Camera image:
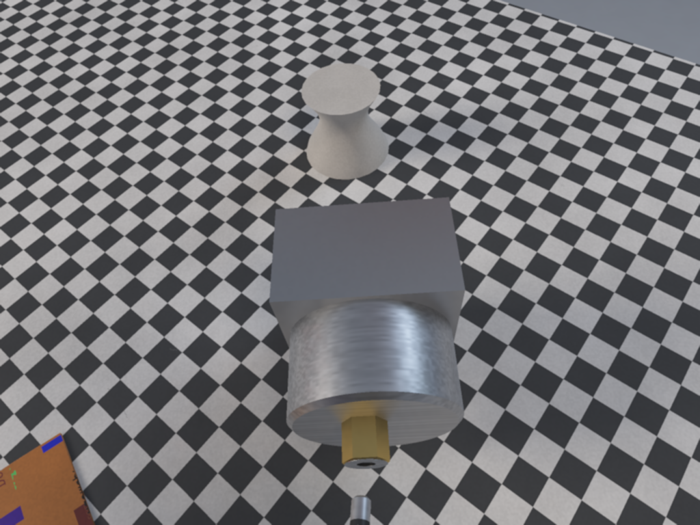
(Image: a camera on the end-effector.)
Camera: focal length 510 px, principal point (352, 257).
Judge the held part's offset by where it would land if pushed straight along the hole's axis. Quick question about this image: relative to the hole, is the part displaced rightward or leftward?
It's displaced leftward.
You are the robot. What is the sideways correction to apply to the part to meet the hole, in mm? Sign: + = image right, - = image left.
+1.1 mm
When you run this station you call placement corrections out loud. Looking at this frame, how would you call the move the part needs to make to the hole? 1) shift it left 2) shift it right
2
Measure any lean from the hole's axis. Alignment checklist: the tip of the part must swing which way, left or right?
left
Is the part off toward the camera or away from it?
toward
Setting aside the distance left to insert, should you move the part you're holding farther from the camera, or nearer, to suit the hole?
Farther
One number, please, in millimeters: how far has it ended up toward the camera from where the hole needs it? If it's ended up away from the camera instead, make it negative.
+7.9 mm
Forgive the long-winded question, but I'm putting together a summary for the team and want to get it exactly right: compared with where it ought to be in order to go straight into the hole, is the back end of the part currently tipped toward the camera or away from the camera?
Toward
